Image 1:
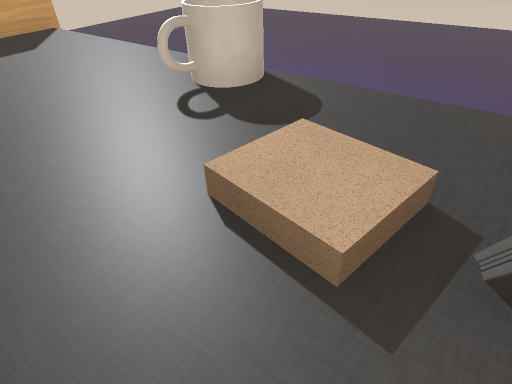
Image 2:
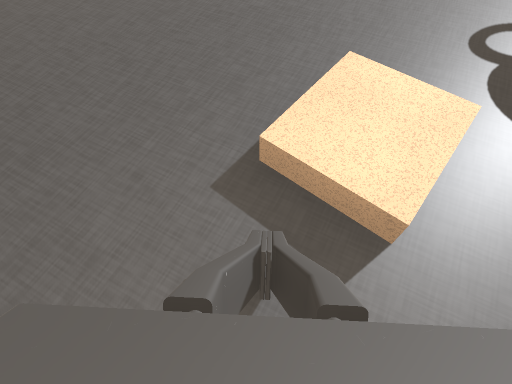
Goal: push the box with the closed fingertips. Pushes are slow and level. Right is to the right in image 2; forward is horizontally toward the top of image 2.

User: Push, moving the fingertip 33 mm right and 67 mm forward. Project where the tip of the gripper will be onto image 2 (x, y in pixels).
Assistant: (319, 144)

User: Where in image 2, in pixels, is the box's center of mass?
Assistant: (367, 133)

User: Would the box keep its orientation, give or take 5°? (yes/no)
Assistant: no
